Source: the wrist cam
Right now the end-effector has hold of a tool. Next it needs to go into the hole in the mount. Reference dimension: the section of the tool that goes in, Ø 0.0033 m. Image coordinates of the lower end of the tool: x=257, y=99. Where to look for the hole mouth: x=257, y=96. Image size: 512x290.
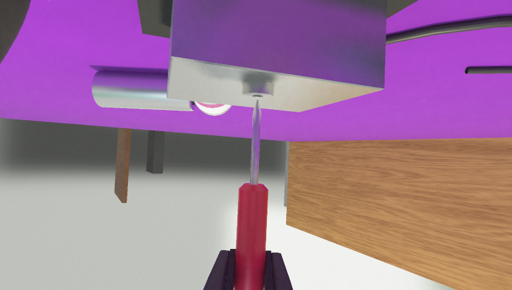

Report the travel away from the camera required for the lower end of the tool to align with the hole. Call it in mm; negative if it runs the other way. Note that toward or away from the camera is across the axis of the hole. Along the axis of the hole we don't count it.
0.7
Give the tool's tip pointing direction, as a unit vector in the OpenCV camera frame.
[0.05, -1.00, 0.03]
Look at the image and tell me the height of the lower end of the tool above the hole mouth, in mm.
1.5 mm
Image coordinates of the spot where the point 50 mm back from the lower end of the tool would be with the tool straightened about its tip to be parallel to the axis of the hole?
x=251, y=226
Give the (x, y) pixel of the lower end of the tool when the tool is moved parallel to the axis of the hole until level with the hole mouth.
x=257, y=96
